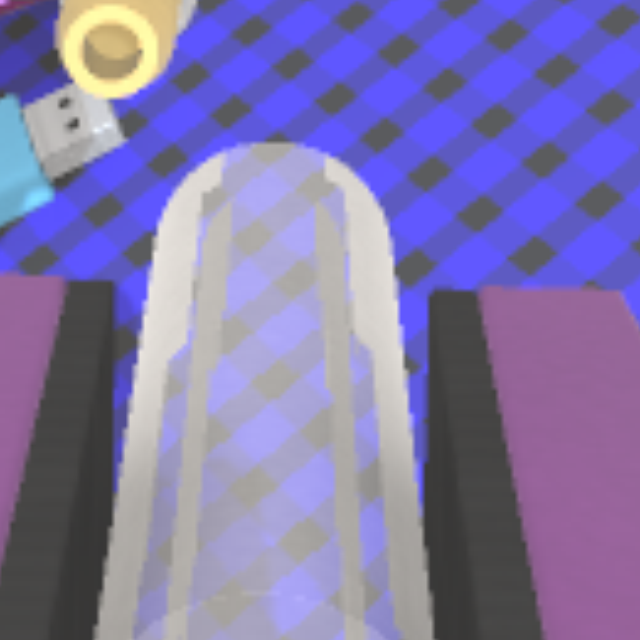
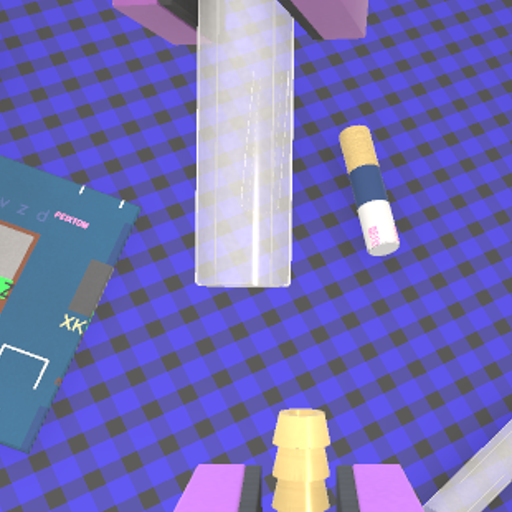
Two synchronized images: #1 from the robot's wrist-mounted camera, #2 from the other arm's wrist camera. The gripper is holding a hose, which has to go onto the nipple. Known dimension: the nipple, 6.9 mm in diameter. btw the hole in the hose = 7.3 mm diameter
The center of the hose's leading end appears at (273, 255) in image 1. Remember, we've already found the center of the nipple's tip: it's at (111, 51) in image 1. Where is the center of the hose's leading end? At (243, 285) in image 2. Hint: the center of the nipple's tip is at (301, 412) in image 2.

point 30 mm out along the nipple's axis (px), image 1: (68, 221)
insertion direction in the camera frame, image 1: [0.02, -0.12, 0.99]
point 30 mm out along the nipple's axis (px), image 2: (305, 159)
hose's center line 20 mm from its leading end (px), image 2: (244, 128)
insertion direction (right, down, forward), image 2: [-0.01, 1.00, 0.03]
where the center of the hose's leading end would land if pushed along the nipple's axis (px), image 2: (241, 399)
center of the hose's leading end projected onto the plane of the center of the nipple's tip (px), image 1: (274, 169)

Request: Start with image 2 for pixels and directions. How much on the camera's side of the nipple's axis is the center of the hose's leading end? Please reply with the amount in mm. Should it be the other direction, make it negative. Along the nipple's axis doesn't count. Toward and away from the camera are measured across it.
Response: -8.7

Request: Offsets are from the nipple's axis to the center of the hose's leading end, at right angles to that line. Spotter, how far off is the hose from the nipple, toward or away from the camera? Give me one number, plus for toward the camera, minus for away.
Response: -8.7 mm
